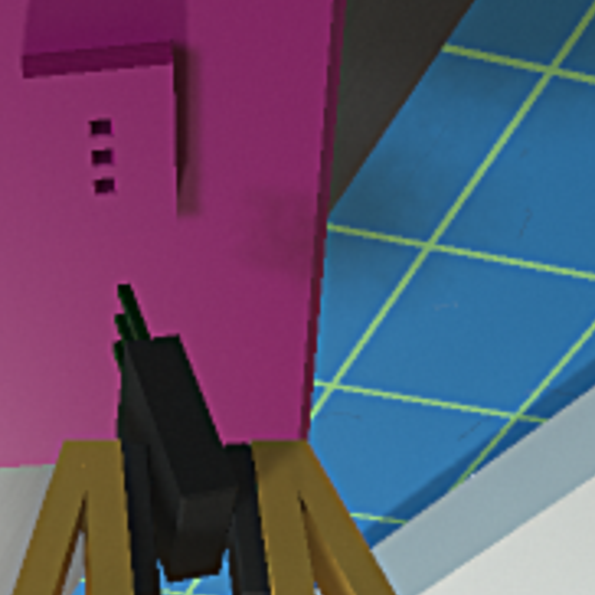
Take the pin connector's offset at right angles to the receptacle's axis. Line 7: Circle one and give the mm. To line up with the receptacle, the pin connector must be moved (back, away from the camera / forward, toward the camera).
Forward, toward the camera, 6 mm
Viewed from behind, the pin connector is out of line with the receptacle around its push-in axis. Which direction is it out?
Clockwise
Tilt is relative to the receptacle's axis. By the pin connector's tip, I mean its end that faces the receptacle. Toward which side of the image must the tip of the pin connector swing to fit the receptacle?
Right
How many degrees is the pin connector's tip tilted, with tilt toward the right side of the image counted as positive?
-12°
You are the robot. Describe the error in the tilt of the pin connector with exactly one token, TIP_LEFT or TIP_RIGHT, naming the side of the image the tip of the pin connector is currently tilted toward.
TIP_LEFT
